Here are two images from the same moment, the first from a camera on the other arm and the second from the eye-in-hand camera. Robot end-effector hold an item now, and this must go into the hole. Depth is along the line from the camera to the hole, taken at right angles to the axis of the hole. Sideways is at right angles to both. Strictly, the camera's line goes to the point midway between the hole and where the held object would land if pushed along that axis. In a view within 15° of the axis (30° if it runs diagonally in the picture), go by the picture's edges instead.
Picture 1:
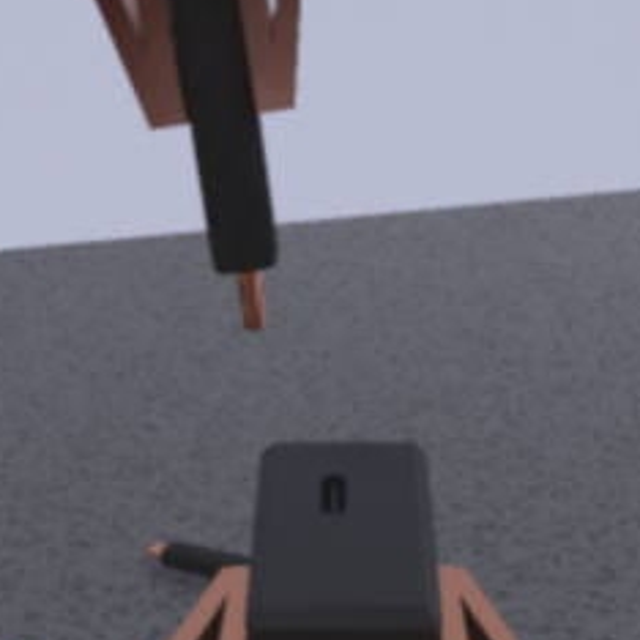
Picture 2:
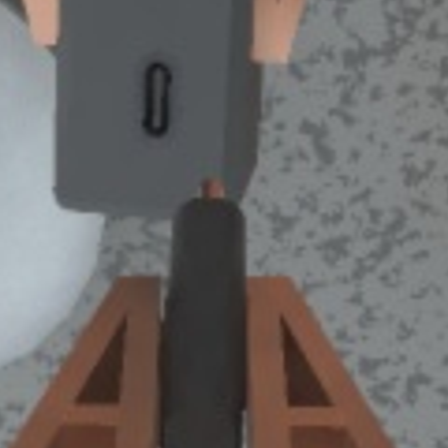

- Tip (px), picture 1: (255, 320)
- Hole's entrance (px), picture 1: (334, 494)
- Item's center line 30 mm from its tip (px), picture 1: (214, 51)
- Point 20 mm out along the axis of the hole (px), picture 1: (333, 345)
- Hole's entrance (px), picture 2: (156, 100)
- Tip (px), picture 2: (210, 214)
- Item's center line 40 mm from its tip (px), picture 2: (200, 427)
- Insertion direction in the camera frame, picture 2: [0.15, -0.32, 0.94]
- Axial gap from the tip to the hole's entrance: 20 mm
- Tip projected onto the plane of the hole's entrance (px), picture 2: (234, 162)
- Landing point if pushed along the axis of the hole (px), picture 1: (261, 466)

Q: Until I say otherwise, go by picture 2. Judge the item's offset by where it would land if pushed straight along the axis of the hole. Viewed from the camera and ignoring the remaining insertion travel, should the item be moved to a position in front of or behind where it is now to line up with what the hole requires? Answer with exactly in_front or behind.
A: in_front

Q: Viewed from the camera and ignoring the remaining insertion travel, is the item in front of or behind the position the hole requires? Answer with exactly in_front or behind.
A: behind

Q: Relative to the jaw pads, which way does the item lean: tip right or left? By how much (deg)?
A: Right, 1 degree

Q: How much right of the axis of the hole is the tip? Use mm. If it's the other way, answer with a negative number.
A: 11

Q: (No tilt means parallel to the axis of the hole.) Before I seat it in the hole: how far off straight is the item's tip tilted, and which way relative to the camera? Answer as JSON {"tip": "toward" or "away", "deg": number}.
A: {"tip": "toward", "deg": 5}

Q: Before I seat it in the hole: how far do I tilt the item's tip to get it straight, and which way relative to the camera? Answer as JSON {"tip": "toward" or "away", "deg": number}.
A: {"tip": "away", "deg": 5}

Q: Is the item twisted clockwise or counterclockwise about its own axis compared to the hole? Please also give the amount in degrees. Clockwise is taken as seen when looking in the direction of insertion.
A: Counterclockwise, 2 degrees

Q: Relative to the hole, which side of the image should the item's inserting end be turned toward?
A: Right

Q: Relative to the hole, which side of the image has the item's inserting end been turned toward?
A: Left

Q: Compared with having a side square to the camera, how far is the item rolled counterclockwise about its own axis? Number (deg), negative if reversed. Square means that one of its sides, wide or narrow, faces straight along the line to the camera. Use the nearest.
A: 2

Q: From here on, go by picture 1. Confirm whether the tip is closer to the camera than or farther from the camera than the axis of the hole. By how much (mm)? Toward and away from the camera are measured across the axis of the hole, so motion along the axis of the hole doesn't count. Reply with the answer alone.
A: Farther, 7 mm

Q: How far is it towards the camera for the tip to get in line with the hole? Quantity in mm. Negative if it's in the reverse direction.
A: 7

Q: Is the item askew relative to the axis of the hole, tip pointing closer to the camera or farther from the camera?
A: Closer
